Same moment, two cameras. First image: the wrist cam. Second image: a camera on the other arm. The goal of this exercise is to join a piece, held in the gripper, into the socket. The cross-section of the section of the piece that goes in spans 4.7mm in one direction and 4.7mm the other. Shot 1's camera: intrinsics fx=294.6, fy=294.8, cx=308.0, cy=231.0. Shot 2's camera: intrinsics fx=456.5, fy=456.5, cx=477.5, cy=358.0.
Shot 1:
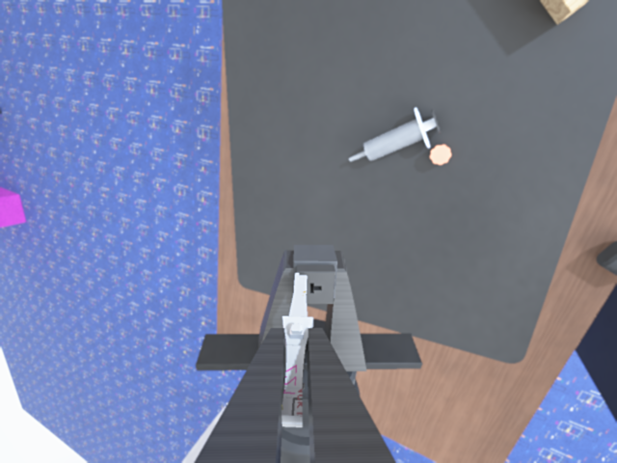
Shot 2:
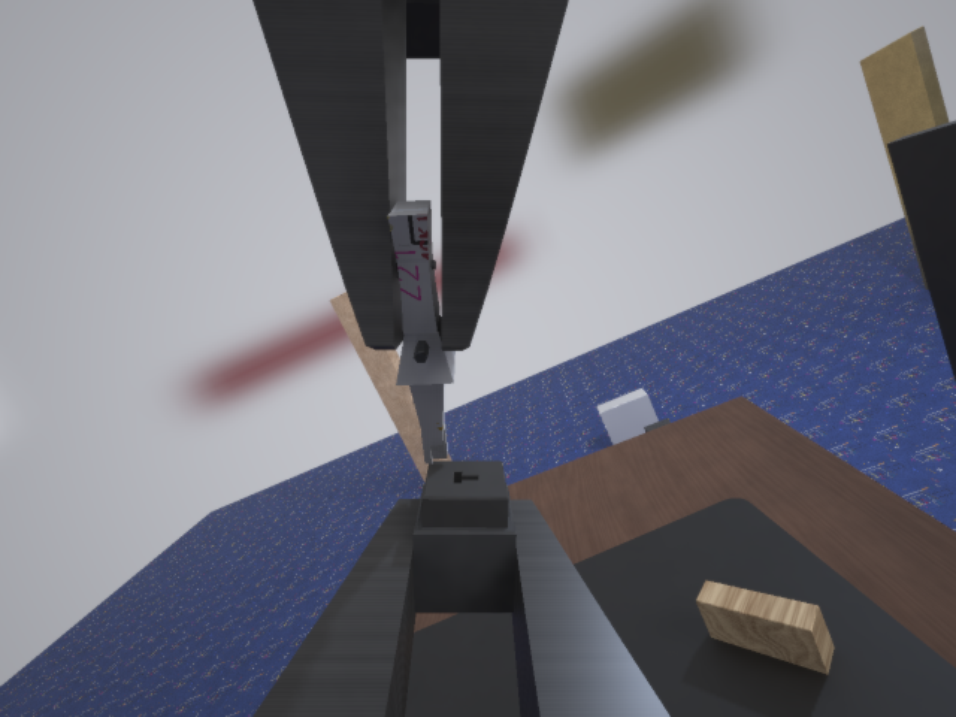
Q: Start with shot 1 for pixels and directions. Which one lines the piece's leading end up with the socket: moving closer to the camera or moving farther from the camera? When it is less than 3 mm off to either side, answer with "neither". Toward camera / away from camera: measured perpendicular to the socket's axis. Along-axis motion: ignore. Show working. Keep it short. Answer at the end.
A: Shot 1: tip at [301, 276], socket at [315, 288]
Shot 2: tip at [436, 456], socket at [465, 477]
Let g be the gap along the axis, d the offset away from shot 1's camera, and s the offset to the right in shot 1
s ≈ -5.8 mm
In shot 1 it looks -5.3 mm out along the axis: 0.55 g + 0.84 d + 0.03 s = -5.3
In shot 2 it looks 4.3 mm out along the axis: 0.89 g - 0.45 d + 0.03 s = 4.3
Solving: g = 1.5 mm, d = -7.1 mm
So: farther

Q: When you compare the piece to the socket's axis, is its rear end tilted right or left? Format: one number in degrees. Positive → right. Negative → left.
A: -4

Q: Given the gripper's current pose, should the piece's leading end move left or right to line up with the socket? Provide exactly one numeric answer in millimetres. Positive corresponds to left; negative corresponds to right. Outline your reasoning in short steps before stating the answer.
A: Tip at [301, 276], socket at [315, 288]
Gap along the axis ≈ 1.5 mm
Pushed straight in, it lands at [301, 274]
Its miss has a component of 13.7 px left
Scale that way ≈ 2.37 px/mm
Offset = 13.7 / 2.37 = 5.8 mm
So: -5.8

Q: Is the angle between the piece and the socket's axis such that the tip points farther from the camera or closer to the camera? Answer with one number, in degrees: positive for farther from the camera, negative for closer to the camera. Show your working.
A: Tip at [301, 276]
50 mm back along its center line: [292, 412]
If it were straight, that would be at [302, 378]
The difference has a component of 42.5 px farther from the camera
At about 2.65 px/mm, that's 42.5 / 2.65 = 16.0 mm
Its rear end leans asin(16.0 / 50) = 19° that way, so its tip points closer to the camera
So: -19
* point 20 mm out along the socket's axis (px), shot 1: [318, 319]
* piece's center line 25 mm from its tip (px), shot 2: [426, 356]
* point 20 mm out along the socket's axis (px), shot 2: [466, 381]
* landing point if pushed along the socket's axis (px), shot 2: [436, 462]

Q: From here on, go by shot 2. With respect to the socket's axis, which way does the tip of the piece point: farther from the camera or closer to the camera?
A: farther

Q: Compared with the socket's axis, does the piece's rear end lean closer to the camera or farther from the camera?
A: closer
